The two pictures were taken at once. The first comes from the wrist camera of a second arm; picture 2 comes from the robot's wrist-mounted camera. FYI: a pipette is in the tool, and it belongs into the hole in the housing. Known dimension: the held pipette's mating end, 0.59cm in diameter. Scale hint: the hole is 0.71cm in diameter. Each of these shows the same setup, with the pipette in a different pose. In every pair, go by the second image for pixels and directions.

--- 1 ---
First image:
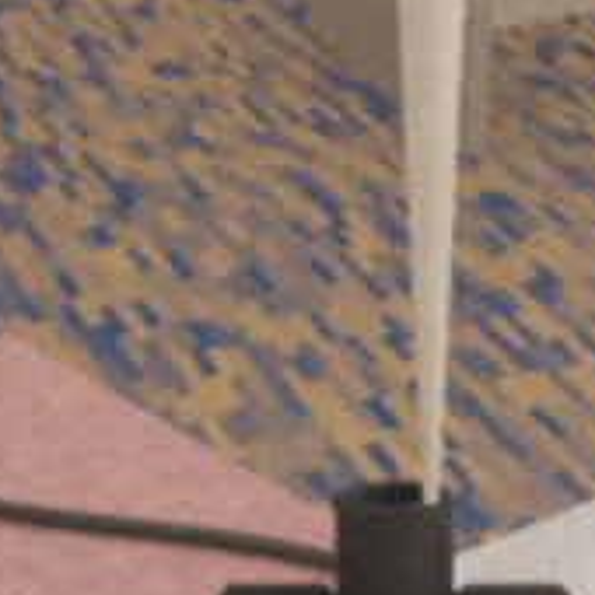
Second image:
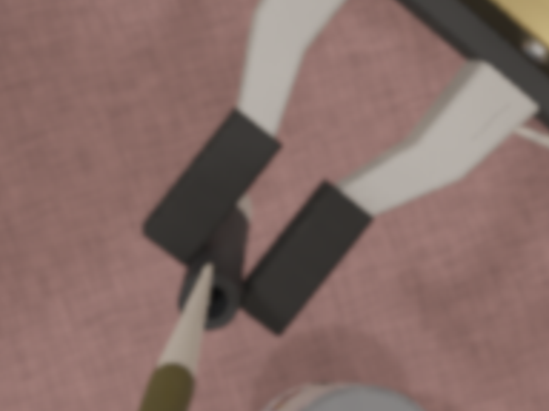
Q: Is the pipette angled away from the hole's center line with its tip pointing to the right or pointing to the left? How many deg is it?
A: right, 2 degrees

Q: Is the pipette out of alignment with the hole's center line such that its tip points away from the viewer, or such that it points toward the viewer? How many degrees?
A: toward, 2 degrees
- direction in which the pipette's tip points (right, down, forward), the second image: [0.02, -0.31, 0.95]
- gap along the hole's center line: 0.9 mm

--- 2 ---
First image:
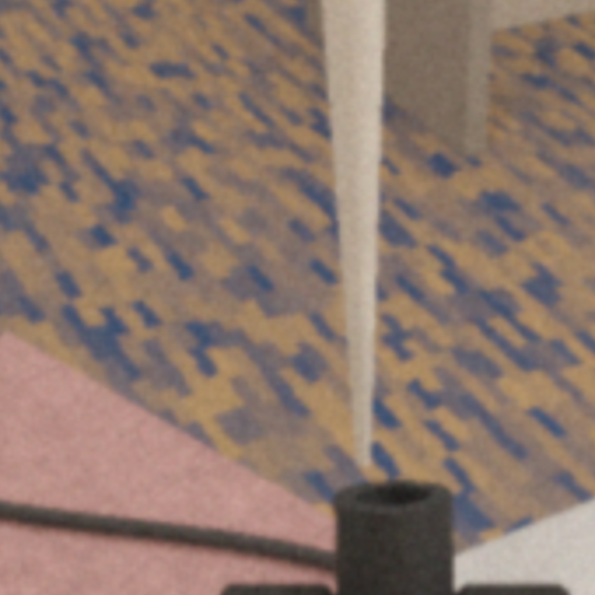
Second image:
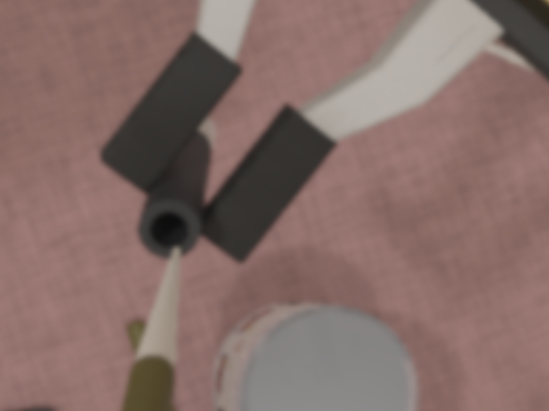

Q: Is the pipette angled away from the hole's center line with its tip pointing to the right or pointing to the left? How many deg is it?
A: 0 degrees

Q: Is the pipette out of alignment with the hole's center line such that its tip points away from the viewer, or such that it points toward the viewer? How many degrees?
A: 0 degrees
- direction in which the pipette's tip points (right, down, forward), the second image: [-0.04, -0.35, 0.94]
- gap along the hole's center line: 2.6 mm

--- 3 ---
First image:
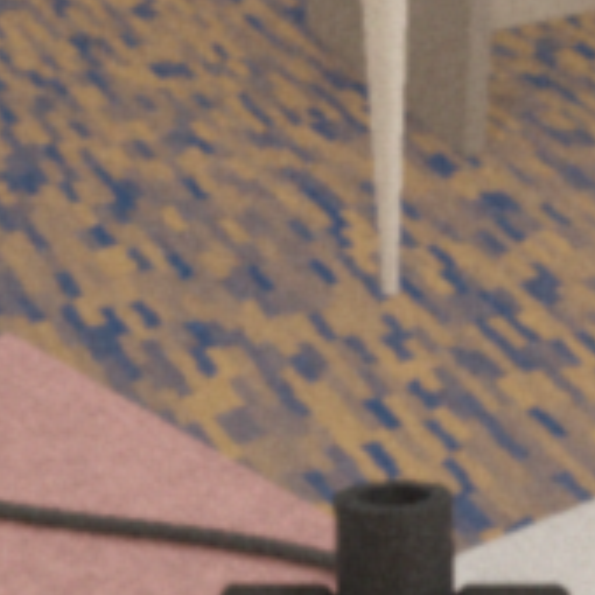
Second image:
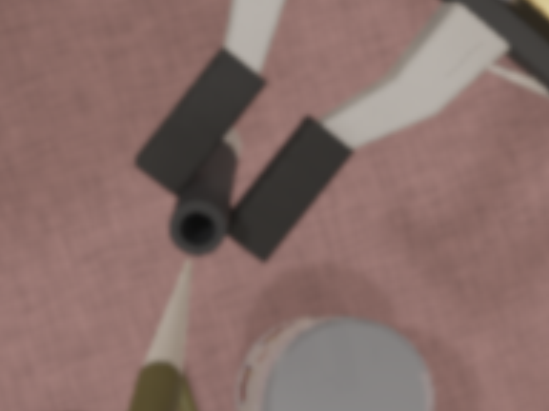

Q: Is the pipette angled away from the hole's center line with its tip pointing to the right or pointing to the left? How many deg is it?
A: 0 degrees

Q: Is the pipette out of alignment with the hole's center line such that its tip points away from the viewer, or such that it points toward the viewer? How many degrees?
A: 0 degrees
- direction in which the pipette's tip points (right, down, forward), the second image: [-0.01, -0.32, 0.95]
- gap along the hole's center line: 19.0 mm

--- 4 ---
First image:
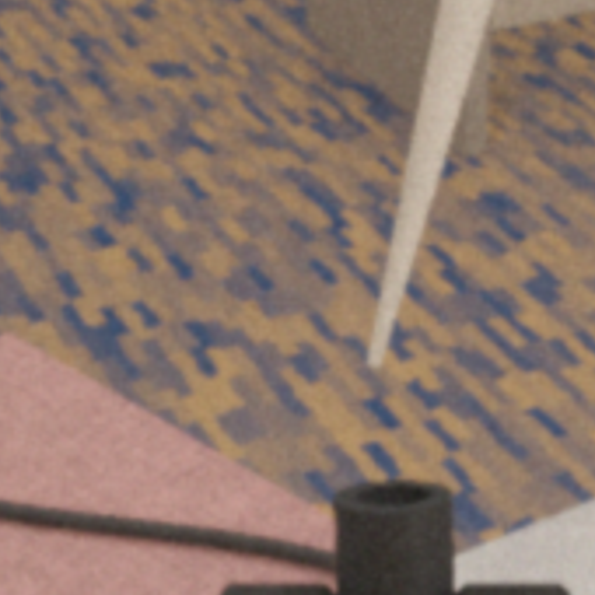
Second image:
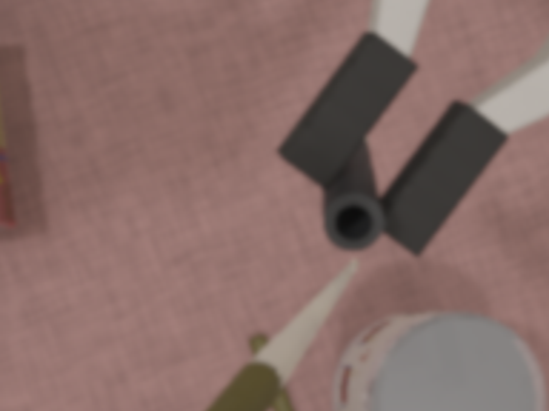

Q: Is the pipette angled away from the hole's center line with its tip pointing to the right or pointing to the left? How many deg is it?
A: right, 18 degrees
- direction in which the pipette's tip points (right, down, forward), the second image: [0.30, -0.33, 0.90]
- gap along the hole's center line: 11.8 mm

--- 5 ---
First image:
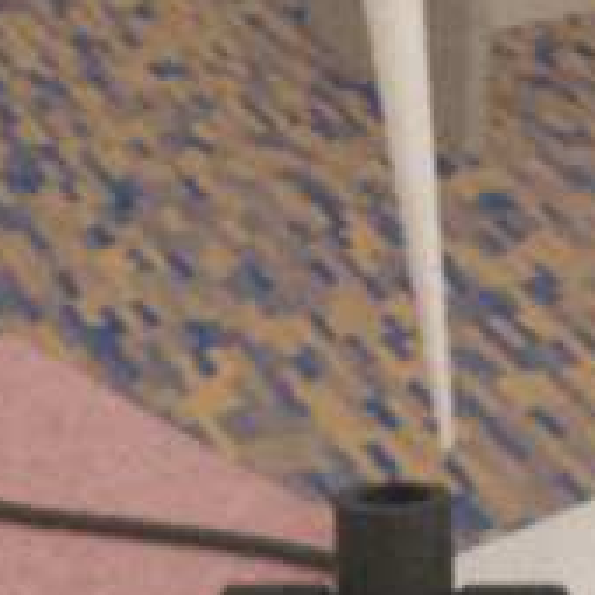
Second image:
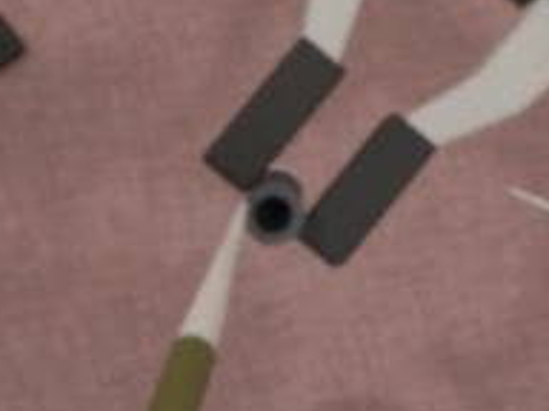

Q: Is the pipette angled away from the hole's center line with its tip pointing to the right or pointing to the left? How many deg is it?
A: right, 7 degrees

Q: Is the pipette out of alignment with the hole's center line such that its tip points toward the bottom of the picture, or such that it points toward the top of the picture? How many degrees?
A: up, 21 degrees
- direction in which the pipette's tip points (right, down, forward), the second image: [0.09, -0.45, 0.89]
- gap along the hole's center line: 4.0 mm

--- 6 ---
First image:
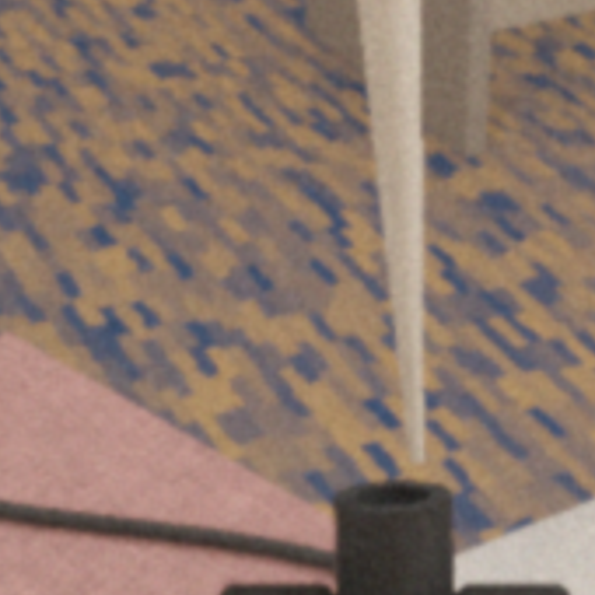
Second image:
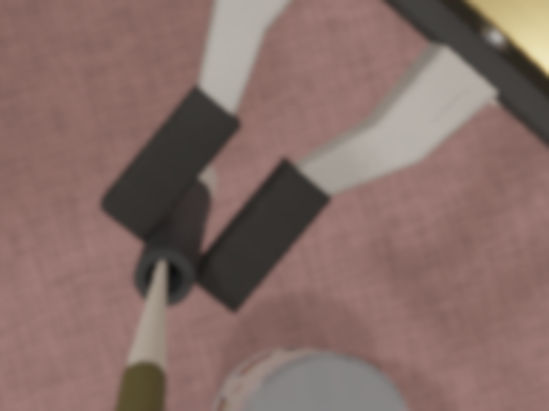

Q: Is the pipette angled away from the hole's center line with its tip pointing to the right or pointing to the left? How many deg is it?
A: left, 3 degrees
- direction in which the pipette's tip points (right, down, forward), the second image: [-0.06, -0.32, 0.94]
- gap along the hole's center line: 4.2 mm
